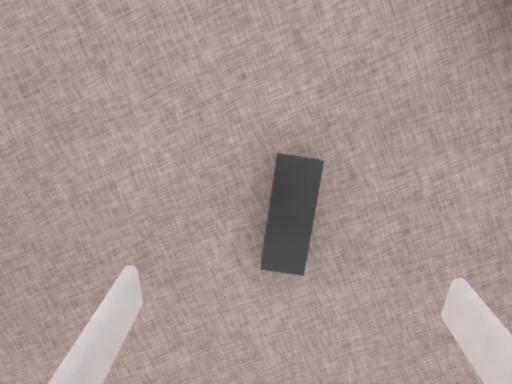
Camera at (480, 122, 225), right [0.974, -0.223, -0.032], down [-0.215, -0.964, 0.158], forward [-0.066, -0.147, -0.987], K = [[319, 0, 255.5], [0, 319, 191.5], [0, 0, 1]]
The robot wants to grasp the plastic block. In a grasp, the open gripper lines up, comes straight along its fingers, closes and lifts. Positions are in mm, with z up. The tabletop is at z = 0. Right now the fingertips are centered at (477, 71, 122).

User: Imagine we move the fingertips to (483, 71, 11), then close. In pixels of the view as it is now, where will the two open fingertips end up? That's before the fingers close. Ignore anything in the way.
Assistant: (211, 211) and (362, 216)

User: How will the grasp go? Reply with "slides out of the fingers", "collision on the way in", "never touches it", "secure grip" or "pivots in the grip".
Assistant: secure grip

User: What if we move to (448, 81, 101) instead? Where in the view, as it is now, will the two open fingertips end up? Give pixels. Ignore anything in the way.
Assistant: (87, 253) and (339, 263)

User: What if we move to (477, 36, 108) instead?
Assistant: (179, 348) and (436, 360)

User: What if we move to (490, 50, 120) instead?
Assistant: (193, 328) and (487, 341)
